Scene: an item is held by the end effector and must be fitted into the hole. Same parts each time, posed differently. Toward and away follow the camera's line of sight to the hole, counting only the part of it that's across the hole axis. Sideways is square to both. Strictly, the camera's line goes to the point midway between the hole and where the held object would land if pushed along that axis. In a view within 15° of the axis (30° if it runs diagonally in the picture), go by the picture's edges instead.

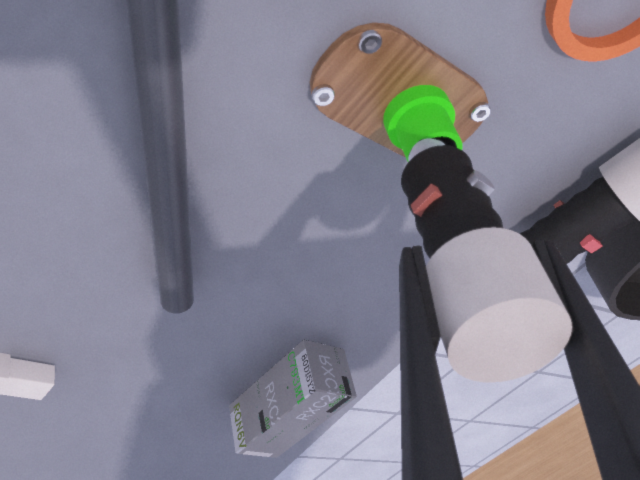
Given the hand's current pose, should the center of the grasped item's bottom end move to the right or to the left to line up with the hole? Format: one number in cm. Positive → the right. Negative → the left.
0.2
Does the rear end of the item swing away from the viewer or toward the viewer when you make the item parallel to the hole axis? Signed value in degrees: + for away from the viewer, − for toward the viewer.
11
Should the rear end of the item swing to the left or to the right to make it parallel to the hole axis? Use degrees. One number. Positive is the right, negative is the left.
0
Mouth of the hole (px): (435, 153)
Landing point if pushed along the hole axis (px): (425, 149)

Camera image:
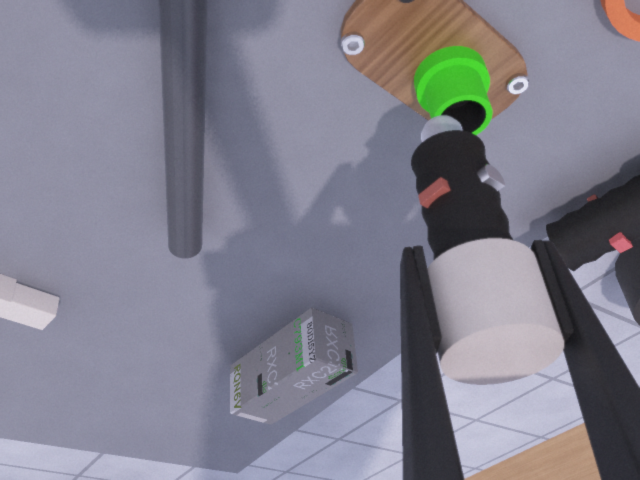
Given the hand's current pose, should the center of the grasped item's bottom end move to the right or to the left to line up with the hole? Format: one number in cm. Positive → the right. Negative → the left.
0.6
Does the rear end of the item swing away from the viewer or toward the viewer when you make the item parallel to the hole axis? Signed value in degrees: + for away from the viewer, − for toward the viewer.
0
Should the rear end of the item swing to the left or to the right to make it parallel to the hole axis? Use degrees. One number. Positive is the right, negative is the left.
0
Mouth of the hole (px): (462, 118)
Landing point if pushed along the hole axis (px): (439, 127)

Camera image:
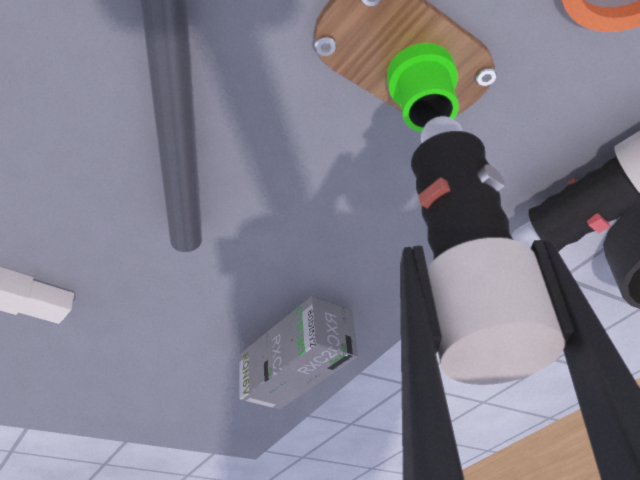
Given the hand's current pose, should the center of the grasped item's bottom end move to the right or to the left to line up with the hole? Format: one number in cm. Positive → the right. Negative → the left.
-0.1
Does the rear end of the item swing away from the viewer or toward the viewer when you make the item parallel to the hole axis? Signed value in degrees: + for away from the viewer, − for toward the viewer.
1
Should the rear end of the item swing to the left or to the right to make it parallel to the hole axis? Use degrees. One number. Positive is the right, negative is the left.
0
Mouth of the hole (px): (430, 111)
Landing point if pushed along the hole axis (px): (432, 101)

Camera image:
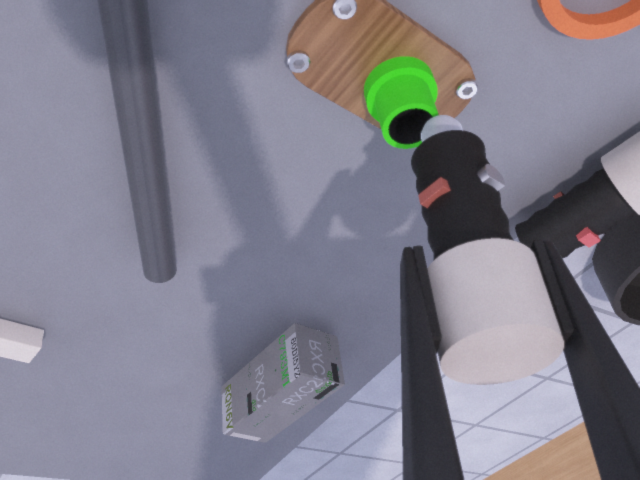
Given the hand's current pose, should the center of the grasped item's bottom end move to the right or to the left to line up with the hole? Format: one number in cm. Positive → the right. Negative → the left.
-0.6
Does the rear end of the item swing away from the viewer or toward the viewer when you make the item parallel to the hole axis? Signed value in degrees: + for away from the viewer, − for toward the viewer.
-1
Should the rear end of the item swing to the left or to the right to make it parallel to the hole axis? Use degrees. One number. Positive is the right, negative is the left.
3
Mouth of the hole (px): (411, 126)
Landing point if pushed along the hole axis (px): (438, 122)

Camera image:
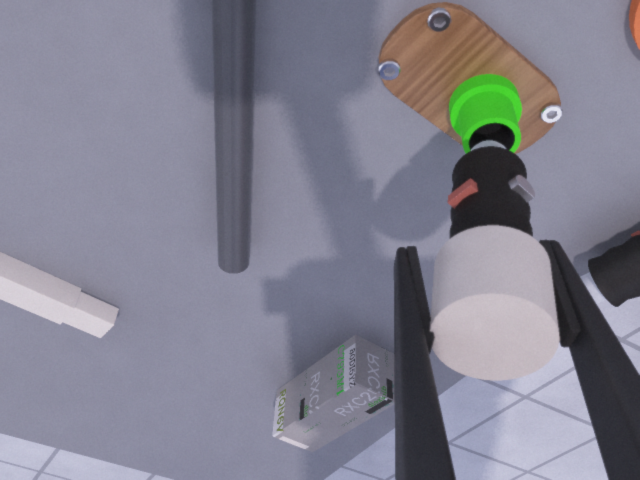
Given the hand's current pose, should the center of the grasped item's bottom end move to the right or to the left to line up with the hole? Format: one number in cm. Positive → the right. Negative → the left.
0.1
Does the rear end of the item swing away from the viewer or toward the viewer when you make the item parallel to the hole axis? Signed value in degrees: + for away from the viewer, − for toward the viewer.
9
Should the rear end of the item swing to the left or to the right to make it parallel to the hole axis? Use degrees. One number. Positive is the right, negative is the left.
5
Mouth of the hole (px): (491, 141)
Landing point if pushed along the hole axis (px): (487, 147)

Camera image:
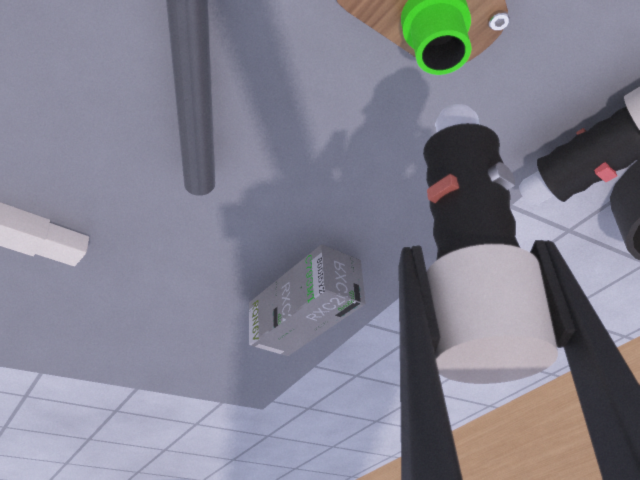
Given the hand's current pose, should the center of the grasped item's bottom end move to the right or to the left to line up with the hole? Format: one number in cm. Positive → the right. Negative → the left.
0.1
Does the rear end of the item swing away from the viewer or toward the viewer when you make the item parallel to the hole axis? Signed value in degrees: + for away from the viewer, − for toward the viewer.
-2
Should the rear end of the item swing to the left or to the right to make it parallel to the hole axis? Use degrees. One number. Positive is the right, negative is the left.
3
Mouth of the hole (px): (443, 53)
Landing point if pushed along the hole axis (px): (439, 50)

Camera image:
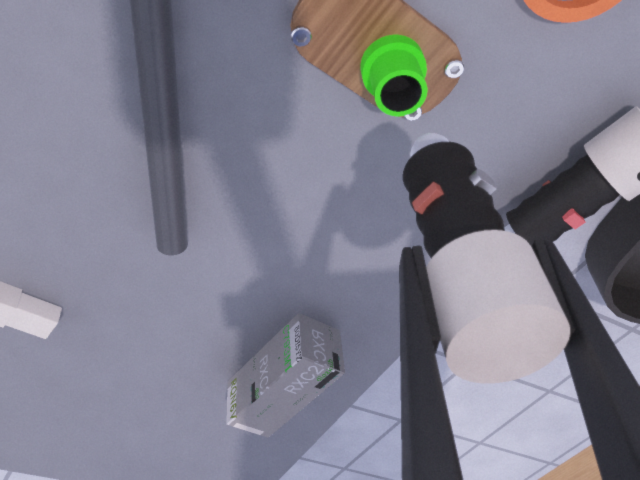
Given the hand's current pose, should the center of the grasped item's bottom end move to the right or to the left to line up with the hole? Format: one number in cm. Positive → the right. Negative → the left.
-0.3
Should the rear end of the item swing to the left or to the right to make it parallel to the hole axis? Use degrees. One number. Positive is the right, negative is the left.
-2
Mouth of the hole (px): (401, 93)
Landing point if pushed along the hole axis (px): (412, 97)
